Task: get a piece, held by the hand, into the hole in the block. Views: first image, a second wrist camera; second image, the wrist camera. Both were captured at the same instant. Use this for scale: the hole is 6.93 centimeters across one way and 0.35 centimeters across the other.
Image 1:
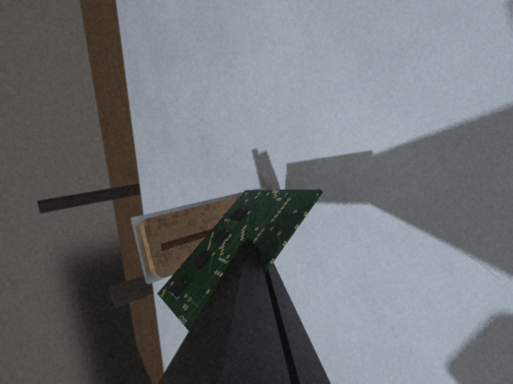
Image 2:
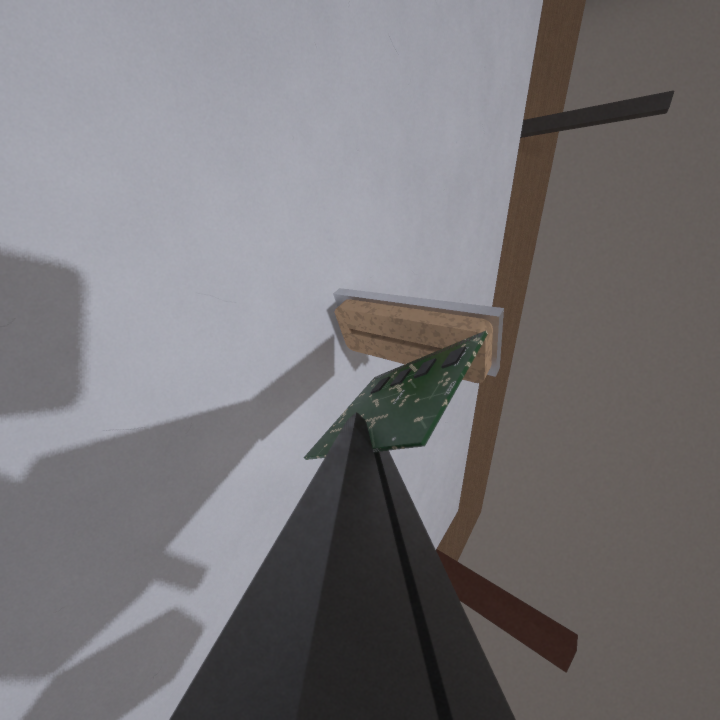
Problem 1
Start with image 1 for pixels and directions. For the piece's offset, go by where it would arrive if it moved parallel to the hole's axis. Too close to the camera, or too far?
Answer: Too close.
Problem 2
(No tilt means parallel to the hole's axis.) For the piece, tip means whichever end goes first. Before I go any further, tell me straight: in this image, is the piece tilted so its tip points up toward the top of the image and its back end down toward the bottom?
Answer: Yes
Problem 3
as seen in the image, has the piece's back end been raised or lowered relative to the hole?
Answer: it's been lowered.
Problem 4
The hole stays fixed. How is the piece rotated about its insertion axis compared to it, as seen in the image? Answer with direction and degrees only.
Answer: counterclockwise 34.4 degrees
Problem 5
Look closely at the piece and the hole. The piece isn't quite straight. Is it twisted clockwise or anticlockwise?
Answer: anticlockwise
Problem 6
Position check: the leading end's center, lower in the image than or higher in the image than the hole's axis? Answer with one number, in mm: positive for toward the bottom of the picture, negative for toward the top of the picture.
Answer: 5
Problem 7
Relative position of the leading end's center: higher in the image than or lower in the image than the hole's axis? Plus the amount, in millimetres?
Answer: 5 mm lower
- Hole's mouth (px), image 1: (222,228)
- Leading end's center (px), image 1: (205,238)
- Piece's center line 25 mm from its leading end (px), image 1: (228,246)
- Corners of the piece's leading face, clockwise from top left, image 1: (243,191), (245,193), (161,293), (158,291)
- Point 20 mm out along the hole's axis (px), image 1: (240,227)
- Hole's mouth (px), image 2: (403,342)
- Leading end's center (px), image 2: (421,359)
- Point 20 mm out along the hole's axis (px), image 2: (382,368)
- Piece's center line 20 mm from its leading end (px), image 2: (401,385)
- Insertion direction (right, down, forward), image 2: [0.55, -0.65, 0.53]
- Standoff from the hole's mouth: 9 mm
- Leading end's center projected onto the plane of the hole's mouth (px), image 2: (429,346)
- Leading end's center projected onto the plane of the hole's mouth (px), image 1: (198,238)
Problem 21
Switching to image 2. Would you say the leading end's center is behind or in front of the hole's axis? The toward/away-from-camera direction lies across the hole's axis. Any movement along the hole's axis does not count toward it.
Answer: In front
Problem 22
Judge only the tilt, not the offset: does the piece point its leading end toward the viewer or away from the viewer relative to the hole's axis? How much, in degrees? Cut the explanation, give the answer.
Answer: 7.8° away
